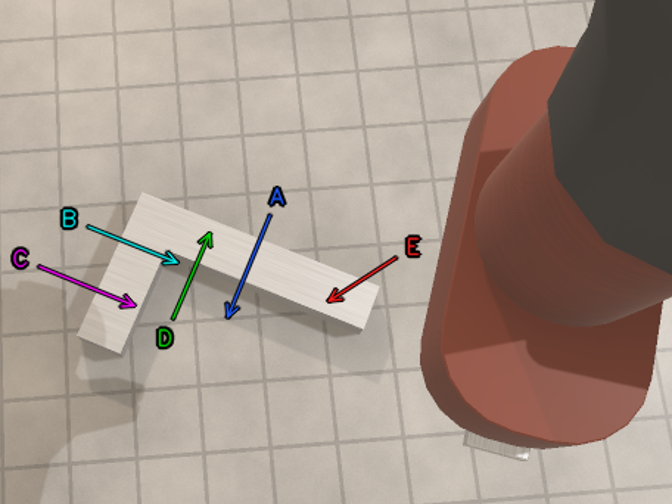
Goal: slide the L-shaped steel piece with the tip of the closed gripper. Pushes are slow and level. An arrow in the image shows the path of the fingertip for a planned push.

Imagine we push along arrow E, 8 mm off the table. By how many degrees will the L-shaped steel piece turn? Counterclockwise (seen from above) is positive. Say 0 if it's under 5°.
-15

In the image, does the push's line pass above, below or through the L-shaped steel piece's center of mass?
Below it

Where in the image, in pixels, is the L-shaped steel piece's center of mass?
(211, 272)

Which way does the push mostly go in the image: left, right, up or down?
left
